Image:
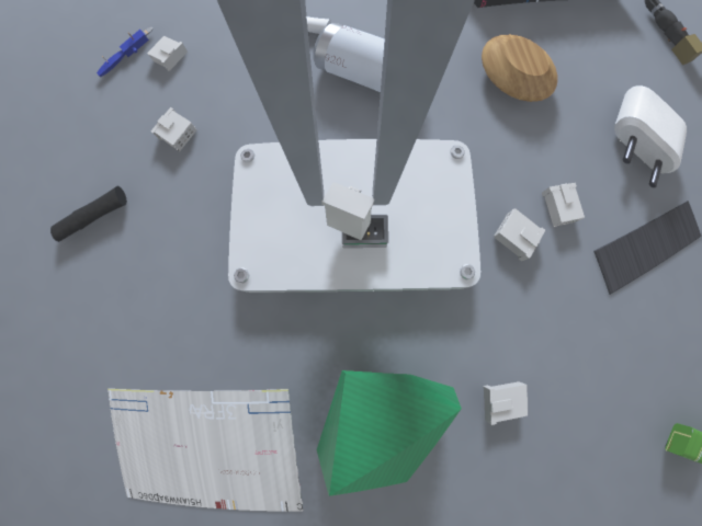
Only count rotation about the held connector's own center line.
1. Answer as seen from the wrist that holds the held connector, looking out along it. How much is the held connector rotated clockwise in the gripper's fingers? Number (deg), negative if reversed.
26
